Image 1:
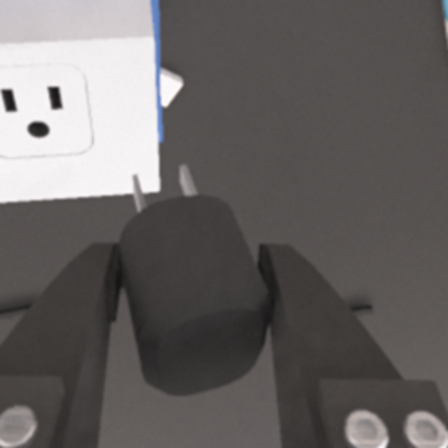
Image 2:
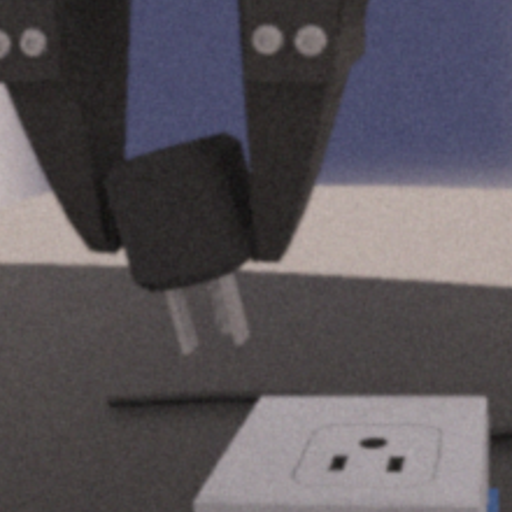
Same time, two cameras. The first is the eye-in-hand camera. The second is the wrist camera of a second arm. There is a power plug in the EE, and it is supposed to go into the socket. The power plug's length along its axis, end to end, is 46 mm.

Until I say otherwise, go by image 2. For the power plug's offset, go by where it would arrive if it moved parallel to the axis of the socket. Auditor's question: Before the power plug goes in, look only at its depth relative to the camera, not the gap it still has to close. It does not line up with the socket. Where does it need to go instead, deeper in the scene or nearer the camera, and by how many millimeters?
Nearer the camera, 16.6 mm

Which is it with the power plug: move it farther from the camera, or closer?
Move it closer to the camera, 16.6 mm.

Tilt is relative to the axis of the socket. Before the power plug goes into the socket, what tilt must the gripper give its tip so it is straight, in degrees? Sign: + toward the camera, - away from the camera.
-3°

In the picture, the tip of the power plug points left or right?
right

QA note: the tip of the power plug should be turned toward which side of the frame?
Left

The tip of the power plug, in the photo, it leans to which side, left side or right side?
right

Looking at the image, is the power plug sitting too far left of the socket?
Yes

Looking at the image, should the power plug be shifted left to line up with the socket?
No
